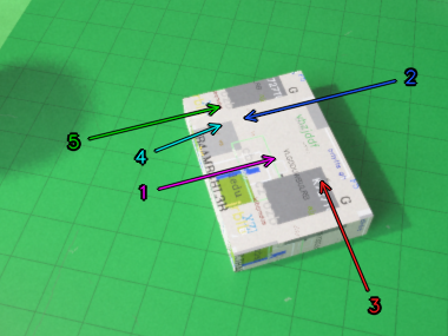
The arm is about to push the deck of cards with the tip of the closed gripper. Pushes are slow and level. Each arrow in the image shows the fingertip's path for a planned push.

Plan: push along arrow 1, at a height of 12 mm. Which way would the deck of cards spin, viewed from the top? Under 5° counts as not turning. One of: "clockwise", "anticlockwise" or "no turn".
no turn
